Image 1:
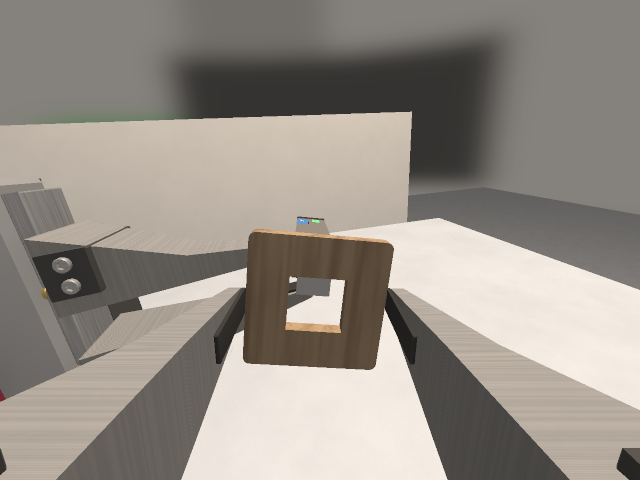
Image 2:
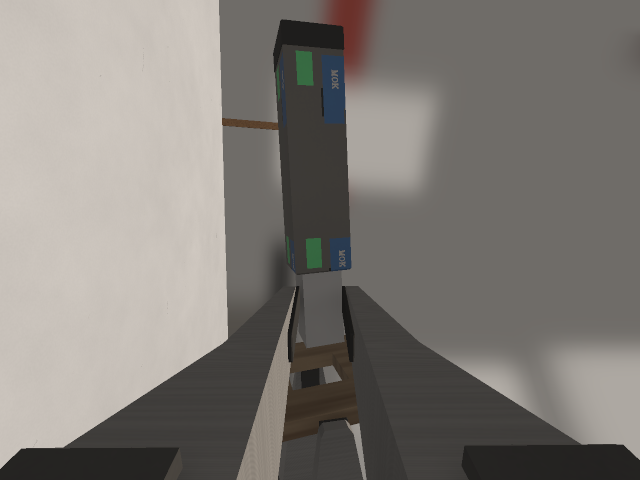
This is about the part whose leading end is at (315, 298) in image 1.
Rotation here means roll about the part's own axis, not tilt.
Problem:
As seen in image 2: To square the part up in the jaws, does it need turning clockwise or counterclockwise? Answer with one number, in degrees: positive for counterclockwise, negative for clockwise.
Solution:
-5

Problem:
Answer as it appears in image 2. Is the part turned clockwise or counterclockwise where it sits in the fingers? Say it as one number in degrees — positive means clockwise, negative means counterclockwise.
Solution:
-5

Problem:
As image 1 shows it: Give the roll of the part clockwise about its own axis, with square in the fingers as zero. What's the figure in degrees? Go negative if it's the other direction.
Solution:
5
